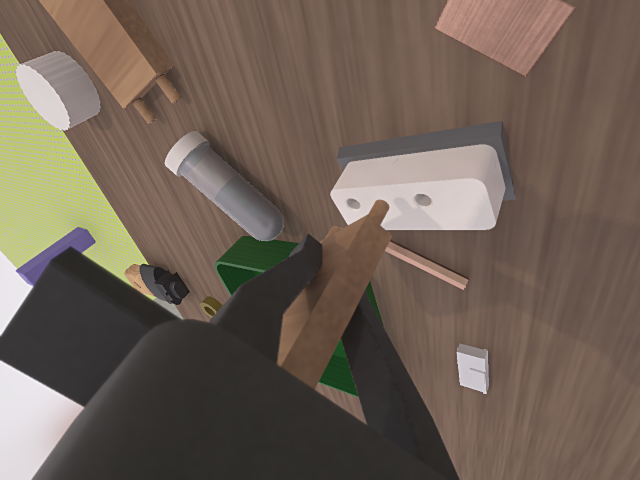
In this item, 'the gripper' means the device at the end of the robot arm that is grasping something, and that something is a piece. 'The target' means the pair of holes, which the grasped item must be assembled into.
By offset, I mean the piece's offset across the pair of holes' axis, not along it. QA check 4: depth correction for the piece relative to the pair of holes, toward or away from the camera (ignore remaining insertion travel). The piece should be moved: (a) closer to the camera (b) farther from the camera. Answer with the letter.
a
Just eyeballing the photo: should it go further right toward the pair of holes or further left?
It should go further right.
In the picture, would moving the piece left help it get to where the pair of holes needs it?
No
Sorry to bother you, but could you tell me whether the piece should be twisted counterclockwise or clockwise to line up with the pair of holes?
Clockwise
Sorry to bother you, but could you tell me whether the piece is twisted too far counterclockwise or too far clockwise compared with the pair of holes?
Counterclockwise
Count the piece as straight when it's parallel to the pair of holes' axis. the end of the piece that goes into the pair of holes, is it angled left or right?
right
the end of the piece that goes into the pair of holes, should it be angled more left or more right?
left
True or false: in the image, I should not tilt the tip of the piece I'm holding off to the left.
False
